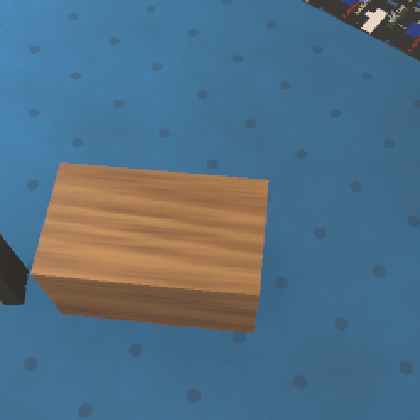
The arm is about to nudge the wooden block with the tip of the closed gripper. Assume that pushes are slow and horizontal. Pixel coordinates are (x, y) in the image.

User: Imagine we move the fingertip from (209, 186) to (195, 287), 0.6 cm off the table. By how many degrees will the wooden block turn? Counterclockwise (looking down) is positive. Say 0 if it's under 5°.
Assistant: -37
